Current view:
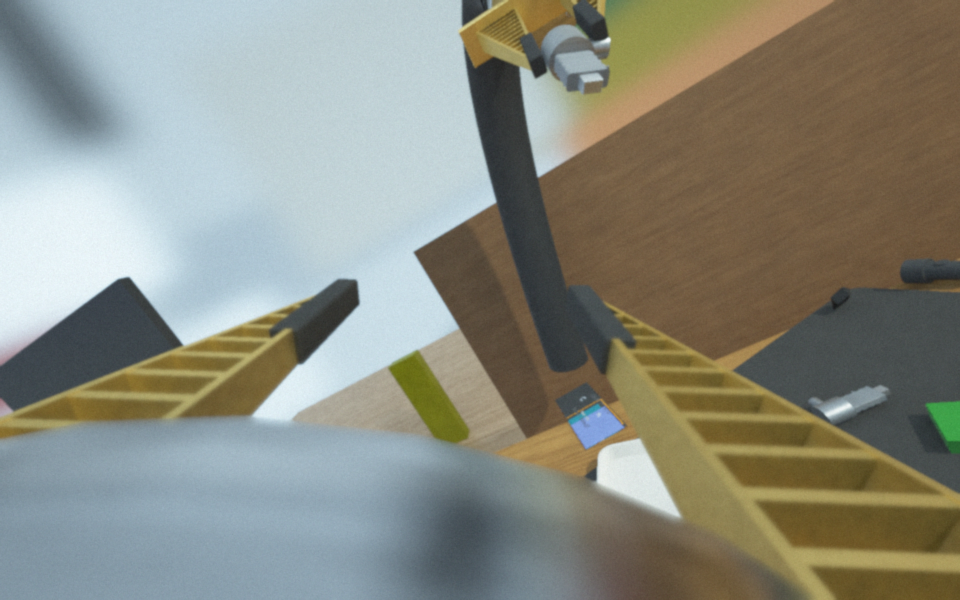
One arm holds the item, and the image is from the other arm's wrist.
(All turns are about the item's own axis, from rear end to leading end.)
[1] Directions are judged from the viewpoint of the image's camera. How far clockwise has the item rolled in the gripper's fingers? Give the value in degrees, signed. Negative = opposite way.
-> 22
